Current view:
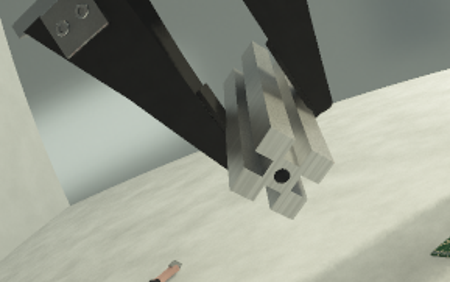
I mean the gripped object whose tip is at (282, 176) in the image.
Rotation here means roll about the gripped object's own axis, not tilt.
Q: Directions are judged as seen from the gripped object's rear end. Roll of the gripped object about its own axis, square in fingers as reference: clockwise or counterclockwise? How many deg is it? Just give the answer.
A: Clockwise, 22°
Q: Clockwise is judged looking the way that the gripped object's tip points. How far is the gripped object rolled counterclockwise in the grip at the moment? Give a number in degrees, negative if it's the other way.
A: -22
